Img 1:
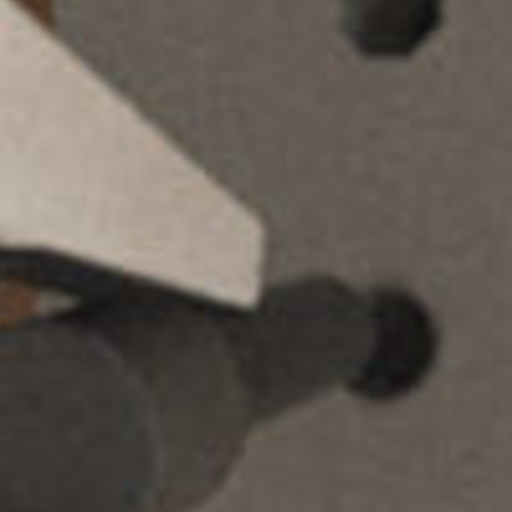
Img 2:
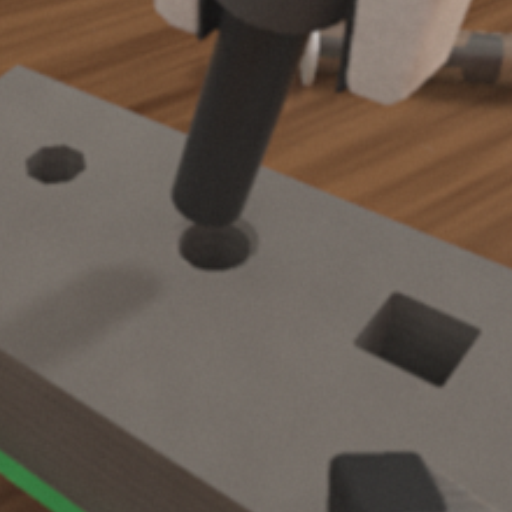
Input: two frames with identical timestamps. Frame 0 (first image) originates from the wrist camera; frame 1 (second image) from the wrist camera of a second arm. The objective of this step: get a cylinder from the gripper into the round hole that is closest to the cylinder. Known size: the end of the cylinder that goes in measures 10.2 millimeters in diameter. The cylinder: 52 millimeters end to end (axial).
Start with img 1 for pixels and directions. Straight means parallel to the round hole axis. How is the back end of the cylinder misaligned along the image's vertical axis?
Tilted down

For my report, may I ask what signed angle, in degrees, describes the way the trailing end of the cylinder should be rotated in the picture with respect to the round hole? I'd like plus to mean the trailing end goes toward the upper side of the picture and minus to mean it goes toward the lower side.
+13°

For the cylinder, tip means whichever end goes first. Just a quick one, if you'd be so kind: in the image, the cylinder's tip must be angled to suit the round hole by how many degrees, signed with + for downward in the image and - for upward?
+13°

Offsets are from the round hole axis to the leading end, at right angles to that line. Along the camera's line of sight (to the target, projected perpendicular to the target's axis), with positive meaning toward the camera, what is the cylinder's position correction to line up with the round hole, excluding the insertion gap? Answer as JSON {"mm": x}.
{"mm": 2.0}
